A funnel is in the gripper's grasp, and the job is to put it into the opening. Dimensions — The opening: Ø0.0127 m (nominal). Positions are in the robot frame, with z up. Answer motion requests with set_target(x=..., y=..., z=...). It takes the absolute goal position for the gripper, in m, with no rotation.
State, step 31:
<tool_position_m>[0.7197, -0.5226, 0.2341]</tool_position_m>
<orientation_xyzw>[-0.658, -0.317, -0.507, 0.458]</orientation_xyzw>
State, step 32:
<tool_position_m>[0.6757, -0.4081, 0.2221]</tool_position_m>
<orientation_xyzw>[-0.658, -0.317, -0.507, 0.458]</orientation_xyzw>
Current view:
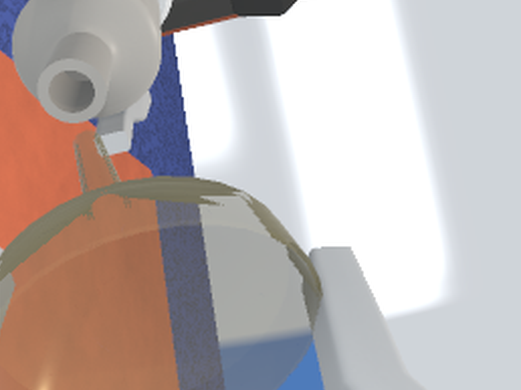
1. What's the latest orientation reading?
[-0.658, -0.317, -0.507, 0.458]
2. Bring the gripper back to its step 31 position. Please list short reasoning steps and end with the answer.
Now at [0.6757, -0.4081, 0.2221]
Move by [0.0440, -0.1145, 0.0120]
x: 0.6757 + 0.0440 = 0.7197
y: -0.4081 - 0.1145 = -0.5226
z: 0.2221 + 0.0120 = 0.2341
Answer: set_target(x=0.7197, y=-0.5226, z=0.2341)
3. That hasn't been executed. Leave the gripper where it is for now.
set_target(x=0.6757, y=-0.4081, z=0.2221)
